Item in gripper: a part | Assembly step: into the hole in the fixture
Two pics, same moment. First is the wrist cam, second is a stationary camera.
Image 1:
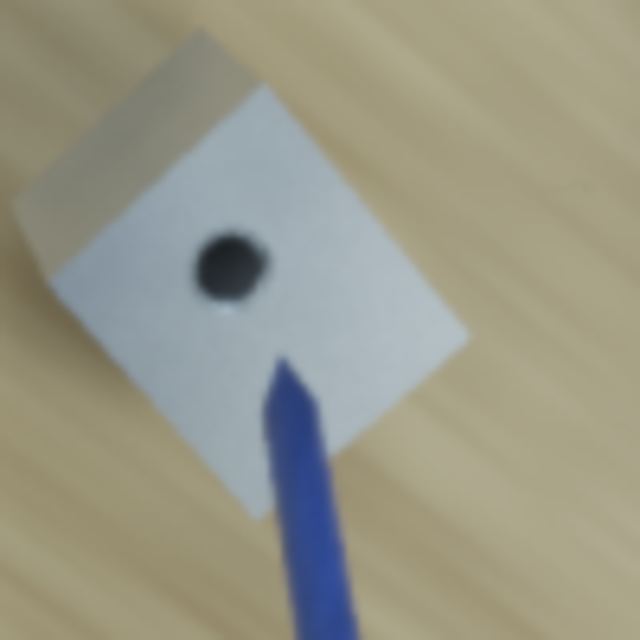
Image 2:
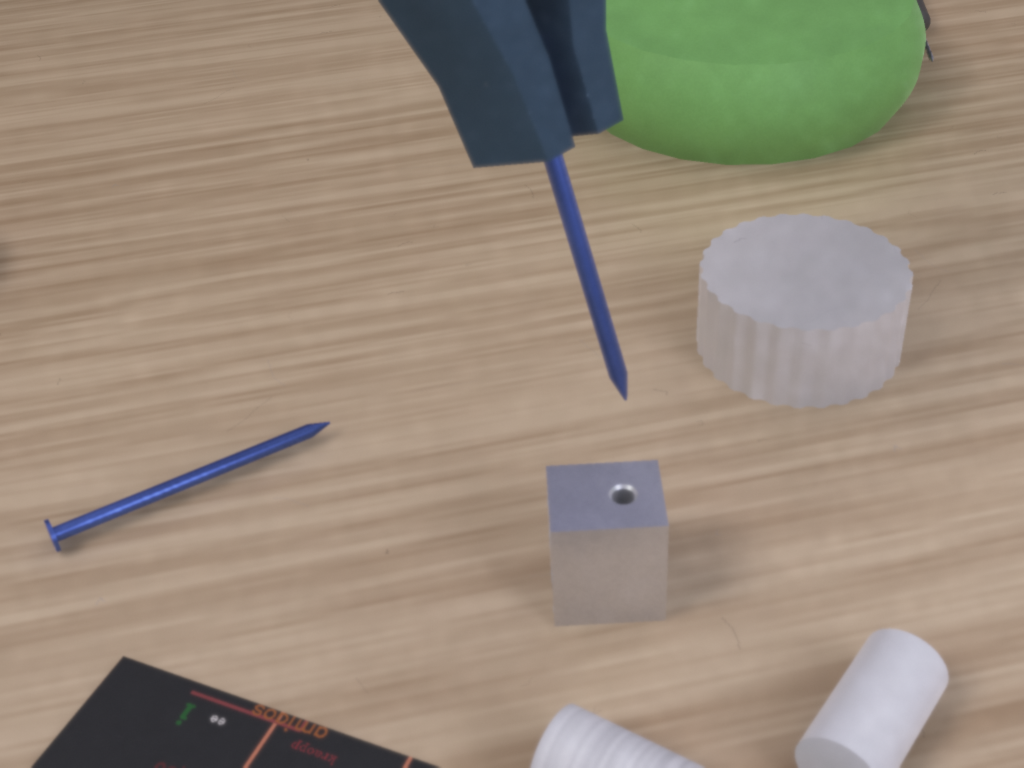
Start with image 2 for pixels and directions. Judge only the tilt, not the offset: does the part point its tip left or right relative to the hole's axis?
Right
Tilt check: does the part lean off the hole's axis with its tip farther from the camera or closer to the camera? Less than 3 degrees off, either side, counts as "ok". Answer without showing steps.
Closer
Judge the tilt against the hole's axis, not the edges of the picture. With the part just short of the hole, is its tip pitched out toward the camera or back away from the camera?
Out toward the camera
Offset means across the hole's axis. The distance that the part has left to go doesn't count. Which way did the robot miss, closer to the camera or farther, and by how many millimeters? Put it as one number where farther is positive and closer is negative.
+0.8 mm
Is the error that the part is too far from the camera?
Yes
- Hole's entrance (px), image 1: [230, 271]
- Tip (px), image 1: [281, 359]
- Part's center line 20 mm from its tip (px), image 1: [315, 562]
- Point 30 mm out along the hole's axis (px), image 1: [309, 376]
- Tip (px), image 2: [625, 399]
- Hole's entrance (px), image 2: [623, 494]
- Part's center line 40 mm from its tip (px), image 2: [569, 212]
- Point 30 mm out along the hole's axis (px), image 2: [623, 383]
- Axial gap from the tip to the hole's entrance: 25.2 mm
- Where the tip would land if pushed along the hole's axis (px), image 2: [625, 492]
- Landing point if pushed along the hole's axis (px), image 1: [218, 272]
